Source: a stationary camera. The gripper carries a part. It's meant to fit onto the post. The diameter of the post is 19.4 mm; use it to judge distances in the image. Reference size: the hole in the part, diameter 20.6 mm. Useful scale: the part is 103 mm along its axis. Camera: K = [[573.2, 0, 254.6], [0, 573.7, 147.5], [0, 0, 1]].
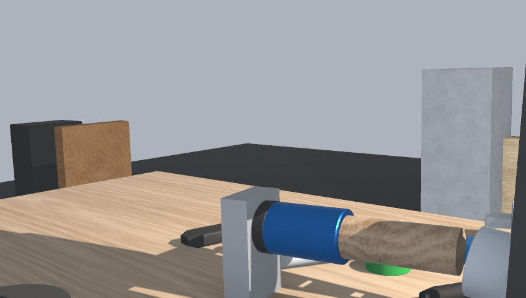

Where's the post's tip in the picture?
(460, 251)
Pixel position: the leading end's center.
(474, 260)
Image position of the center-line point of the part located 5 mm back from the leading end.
(487, 264)
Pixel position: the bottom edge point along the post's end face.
(458, 276)
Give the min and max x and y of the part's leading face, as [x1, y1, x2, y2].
[461, 225, 487, 295]
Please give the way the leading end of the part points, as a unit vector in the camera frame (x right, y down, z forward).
[-0.79, -0.21, 0.58]
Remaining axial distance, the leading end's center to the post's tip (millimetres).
5.3 mm
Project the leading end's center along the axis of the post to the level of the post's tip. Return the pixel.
(460, 258)
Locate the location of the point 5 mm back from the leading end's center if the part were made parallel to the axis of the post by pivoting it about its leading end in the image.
(488, 262)
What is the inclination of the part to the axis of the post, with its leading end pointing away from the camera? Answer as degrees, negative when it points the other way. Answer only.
3
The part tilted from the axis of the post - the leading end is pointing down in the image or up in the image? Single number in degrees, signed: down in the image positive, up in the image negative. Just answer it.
-10
